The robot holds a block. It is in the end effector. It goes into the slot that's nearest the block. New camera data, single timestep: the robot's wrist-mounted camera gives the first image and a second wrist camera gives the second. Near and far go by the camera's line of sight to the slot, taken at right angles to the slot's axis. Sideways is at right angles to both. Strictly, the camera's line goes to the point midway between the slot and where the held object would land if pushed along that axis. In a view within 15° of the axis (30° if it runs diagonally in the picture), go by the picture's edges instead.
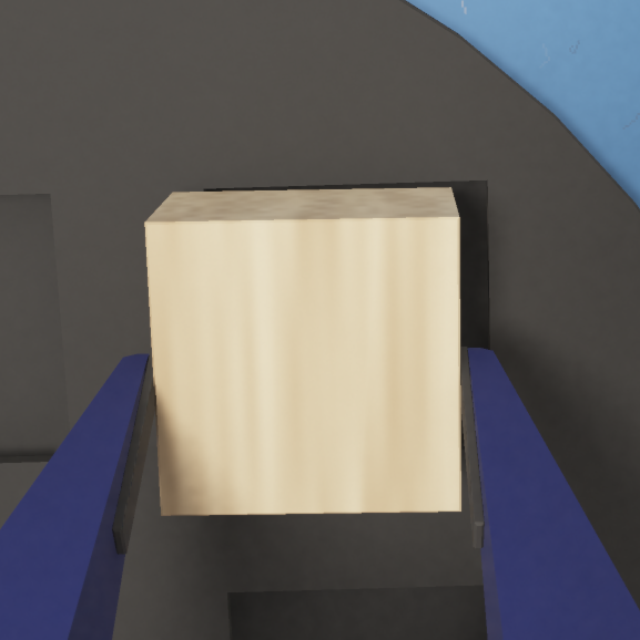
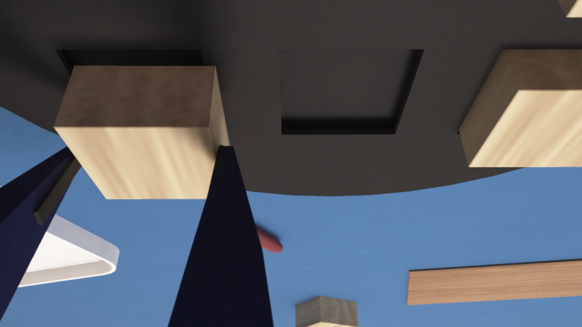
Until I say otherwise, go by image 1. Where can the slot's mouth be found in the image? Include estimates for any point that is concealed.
(350, 321)
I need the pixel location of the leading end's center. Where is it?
(315, 323)
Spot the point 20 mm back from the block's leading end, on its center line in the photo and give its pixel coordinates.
(307, 363)
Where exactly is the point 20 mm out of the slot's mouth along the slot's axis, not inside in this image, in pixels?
(347, 360)
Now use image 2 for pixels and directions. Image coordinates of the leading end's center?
(161, 109)
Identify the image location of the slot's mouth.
(147, 97)
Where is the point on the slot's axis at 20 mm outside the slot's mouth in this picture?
(136, 146)
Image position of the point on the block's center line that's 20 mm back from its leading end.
(152, 159)
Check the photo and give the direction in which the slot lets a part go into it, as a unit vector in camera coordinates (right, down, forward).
[0.00, -0.85, 0.53]
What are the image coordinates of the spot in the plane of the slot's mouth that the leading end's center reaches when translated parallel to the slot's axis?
(163, 99)
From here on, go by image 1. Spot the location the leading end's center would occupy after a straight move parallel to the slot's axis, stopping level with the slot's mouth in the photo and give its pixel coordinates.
(317, 315)
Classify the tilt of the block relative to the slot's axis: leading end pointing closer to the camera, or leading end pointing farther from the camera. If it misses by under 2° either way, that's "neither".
neither
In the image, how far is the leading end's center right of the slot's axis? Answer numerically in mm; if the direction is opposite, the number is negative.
-5.3
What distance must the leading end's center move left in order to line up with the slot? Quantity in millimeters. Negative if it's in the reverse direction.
-5.3
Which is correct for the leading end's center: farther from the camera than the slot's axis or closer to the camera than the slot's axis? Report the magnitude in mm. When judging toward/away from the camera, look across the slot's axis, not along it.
closer, 0.3 mm
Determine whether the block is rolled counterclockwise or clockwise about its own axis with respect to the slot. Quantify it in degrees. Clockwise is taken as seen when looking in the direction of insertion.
clockwise, 1°
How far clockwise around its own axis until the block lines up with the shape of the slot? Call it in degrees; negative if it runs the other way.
-1
